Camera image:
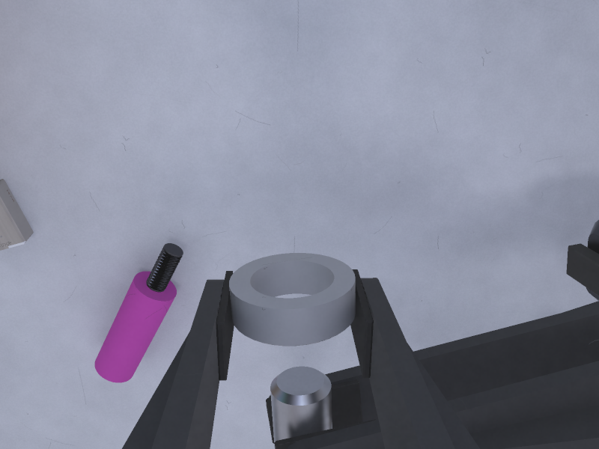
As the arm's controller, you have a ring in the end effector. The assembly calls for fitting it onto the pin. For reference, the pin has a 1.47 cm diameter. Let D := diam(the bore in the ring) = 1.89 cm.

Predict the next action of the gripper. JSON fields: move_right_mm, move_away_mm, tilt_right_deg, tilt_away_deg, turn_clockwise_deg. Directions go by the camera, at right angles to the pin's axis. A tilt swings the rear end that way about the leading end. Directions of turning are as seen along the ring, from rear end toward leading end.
{"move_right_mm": 0.7, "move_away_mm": -0.5, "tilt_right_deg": 0, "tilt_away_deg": 0, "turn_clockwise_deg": 0}
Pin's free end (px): (300, 380)
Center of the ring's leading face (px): (293, 312)
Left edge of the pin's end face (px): (276, 381)
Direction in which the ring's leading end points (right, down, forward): [0.04, 0.93, 0.36]
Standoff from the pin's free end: 18.1 mm
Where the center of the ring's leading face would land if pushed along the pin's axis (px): (297, 379)
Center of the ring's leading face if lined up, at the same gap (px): (297, 313)
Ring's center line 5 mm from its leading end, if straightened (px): (292, 293)
